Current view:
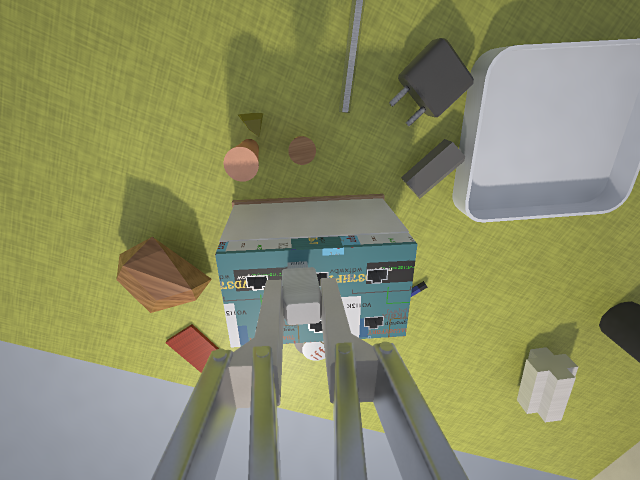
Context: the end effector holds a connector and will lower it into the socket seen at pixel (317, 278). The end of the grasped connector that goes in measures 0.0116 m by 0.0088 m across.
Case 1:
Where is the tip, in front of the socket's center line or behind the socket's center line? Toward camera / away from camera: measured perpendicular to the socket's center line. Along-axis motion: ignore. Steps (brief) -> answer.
Tip at (297, 266), socket at (317, 278)
Gap along the axis ≈ 0.5 mm
Pushed straight in, it lands at (297, 266)
Its miss has a component of 14.0 px toward the viewer
Scale that way ≈ 1.43 px/mm
Offset = 14.0 / 1.43 = 9.8 mm
So: in front
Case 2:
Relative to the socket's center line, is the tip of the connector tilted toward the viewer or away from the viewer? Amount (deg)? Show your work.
If it were straight, the connector would be seen about 30° from end-on
It's seen about 26° from end-on
Its tail end leans 30 - 26 = 4° toward the viewer, so its tip points away from the viewer
So: away, 4 deg
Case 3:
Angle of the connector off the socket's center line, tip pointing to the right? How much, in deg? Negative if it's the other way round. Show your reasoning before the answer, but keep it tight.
Tip at (297, 266)
30 mm back along its center line: (300, 292)
If it were straight, that would be at (299, 295)
The difference has a component of 2.1 px to the right
At about 1.95 px/mm, that's 2.1 / 1.95 = 1.1 mm
Its tail end leans asin(1.1 / 30) = 2° that way, so its tip points to the left
So: -2
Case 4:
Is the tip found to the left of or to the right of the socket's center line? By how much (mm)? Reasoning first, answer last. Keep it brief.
Tip at (297, 266), socket at (317, 278)
Gap along the axis ≈ 0.5 mm
Pushed straight in, it lands at (297, 266)
Its miss has a component of 19.0 px to the left
Scale that way ≈ 1.67 px/mm
Offset = 19.0 / 1.67 = 11.4 mm
So: left, 11.4 mm
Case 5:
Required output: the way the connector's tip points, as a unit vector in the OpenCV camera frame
[-0.10, -0.38, 0.92]
